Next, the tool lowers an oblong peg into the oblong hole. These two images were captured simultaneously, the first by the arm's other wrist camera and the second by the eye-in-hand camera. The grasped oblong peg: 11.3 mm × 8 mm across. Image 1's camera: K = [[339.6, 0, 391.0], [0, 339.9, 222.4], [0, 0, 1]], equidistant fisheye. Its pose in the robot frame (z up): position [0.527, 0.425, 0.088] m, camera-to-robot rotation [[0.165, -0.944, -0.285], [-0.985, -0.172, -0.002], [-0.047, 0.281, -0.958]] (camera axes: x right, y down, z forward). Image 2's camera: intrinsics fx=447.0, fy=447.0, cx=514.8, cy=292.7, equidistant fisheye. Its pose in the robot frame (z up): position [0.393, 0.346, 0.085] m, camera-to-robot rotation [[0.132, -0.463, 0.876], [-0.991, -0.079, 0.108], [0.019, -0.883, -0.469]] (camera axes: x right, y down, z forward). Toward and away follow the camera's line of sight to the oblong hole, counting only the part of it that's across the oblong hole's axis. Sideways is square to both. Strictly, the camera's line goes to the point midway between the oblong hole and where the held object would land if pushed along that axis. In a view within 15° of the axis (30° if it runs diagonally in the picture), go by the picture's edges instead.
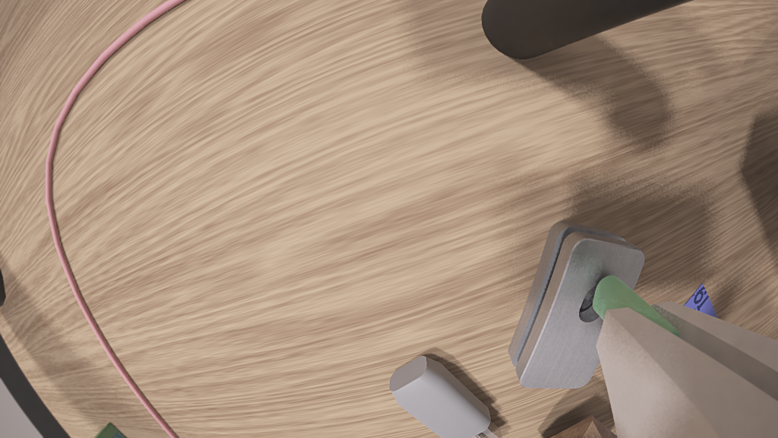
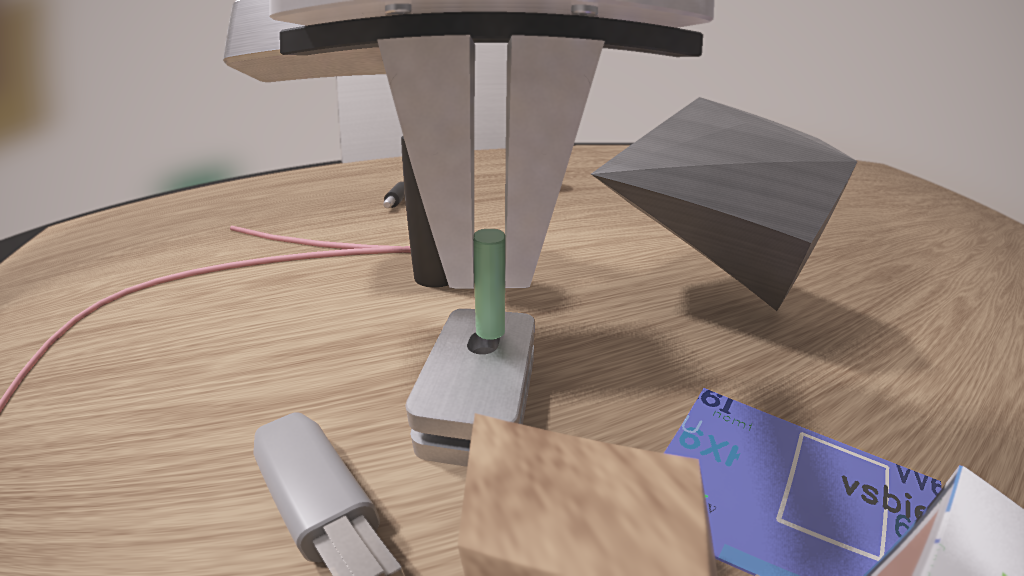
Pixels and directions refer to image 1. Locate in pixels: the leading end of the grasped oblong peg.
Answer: (605, 293)
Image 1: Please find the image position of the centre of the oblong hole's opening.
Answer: (594, 304)
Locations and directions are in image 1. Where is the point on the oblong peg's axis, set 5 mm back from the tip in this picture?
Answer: (614, 302)
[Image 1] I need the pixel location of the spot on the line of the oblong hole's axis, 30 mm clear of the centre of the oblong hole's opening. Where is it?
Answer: (652, 371)
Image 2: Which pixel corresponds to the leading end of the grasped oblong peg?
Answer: (490, 329)
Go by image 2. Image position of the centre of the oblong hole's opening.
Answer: (483, 342)
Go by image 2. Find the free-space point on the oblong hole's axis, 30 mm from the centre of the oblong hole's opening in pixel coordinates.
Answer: (481, 238)
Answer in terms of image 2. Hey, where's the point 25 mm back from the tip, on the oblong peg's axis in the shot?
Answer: (489, 245)
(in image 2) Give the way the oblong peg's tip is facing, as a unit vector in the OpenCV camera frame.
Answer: [-0.02, 0.88, 0.47]
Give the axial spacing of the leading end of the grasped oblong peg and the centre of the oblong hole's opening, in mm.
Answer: 2 mm
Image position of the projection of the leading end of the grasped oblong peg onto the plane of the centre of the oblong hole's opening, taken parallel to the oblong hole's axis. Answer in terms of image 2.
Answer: (490, 334)
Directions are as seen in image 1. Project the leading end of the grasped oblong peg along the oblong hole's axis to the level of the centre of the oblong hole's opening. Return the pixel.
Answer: (602, 291)
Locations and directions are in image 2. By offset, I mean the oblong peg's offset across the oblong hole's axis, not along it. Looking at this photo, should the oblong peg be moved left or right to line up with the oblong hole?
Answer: It should be moved left.
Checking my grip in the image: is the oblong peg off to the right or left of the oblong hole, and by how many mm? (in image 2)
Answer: Right, 2 mm
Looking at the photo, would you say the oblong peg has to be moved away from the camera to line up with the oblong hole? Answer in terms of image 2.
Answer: No
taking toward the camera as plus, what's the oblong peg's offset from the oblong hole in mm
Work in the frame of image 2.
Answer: -4 mm
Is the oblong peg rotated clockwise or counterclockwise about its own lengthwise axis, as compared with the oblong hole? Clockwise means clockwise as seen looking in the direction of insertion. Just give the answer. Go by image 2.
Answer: Counterclockwise
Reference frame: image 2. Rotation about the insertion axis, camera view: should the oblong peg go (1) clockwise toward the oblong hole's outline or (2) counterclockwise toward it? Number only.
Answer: 1
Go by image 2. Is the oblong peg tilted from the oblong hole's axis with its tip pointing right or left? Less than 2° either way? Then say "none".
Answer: none
